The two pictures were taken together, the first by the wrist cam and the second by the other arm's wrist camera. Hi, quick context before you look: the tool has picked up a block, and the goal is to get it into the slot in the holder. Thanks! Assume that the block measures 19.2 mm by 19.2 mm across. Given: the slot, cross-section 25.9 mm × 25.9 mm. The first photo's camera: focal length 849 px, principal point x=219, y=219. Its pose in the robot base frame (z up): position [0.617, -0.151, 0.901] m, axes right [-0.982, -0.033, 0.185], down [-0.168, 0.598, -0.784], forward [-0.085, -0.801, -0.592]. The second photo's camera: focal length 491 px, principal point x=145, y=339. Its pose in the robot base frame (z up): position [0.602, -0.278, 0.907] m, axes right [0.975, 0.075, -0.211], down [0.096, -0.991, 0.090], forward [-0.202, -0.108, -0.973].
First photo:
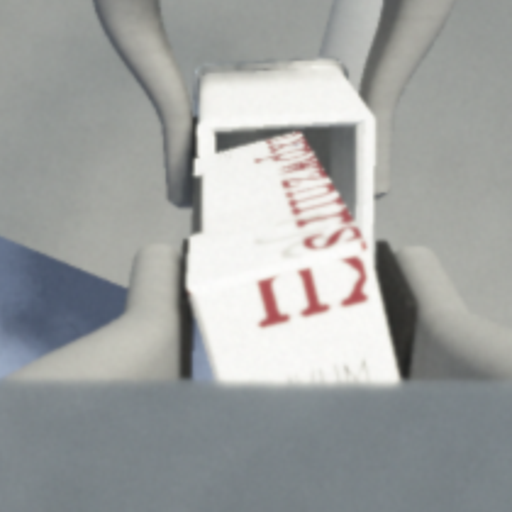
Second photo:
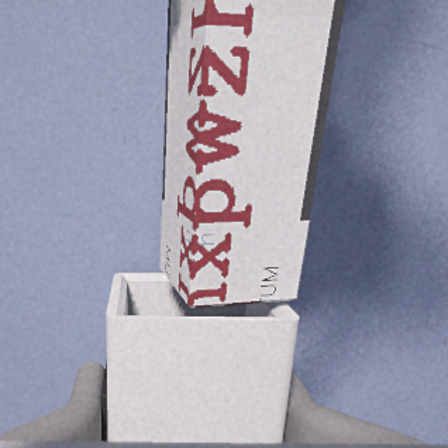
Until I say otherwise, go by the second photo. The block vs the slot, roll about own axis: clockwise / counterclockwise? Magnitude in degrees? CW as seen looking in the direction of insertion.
12° counterclockwise
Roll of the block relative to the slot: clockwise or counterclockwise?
Counterclockwise
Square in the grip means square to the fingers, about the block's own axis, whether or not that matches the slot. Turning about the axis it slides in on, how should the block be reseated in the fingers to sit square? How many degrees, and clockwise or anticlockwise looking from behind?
16 degrees clockwise
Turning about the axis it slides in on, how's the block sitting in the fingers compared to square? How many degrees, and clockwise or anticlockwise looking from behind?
16 degrees anticlockwise
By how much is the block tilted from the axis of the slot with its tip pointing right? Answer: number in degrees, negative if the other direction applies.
-1
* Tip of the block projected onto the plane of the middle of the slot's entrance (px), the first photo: x=259, y=191
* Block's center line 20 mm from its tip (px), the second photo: x=233, y=172
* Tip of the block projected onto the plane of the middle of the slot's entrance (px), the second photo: x=222, y=295
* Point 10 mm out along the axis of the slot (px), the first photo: x=292, y=218
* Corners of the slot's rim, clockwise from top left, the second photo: x=127, y=275, x=248, y=277, x=280, y=315, x=123, y=313
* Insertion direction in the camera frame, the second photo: [-0.02, 0.93, 0.36]
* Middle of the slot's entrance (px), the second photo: x=194, y=292
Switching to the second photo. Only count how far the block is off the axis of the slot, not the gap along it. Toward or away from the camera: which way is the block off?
Toward the camera
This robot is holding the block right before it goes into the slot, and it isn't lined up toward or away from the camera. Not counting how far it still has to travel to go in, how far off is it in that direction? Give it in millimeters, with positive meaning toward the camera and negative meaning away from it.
+0.8 mm
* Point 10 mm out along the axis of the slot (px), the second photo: x=197, y=239
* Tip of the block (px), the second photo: x=223, y=285
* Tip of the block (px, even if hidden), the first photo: x=260, y=195
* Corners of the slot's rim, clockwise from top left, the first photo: x=213, y=133, x=358, y=126, x=356, y=258, x=220, y=265
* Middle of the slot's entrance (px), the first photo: x=287, y=198
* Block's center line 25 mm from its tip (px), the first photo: x=270, y=235
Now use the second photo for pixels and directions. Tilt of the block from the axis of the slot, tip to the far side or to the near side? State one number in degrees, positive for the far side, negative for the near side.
6
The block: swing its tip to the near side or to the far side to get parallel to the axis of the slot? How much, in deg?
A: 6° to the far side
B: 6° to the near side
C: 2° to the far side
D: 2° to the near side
B
